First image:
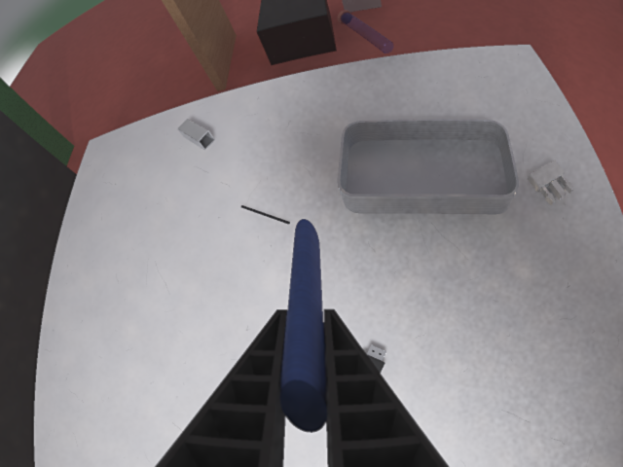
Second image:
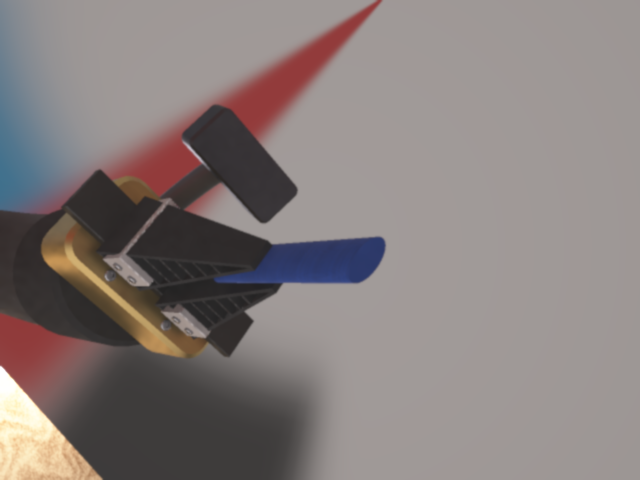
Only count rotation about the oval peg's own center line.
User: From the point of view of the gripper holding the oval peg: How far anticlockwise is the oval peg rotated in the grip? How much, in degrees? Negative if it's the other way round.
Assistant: 9
